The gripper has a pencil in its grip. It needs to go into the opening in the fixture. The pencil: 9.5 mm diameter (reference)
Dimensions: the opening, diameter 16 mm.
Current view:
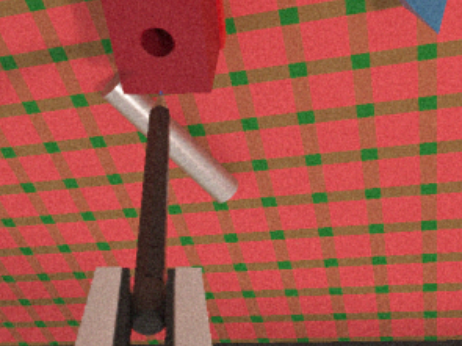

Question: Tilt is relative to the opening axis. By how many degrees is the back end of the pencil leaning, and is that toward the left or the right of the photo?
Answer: 5°, toward the right.
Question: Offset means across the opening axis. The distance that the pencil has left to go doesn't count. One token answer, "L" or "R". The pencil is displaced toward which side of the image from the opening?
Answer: R
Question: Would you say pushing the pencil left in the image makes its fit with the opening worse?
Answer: No
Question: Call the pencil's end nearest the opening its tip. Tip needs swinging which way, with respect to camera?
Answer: Toward the camera.
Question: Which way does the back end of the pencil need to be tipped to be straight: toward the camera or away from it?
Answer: The back end needs to be tipped away from the camera.
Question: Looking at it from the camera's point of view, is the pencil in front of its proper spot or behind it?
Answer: behind
